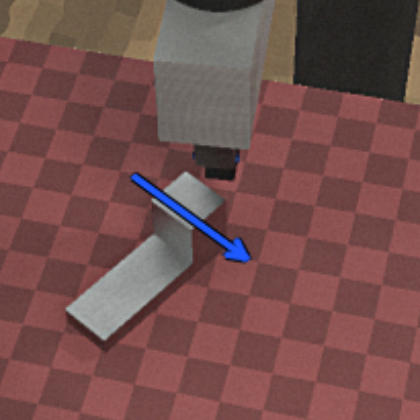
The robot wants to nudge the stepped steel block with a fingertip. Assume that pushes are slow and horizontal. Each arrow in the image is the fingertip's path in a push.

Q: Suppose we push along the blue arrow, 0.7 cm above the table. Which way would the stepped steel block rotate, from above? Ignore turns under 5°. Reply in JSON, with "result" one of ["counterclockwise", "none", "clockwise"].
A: {"result": "clockwise"}
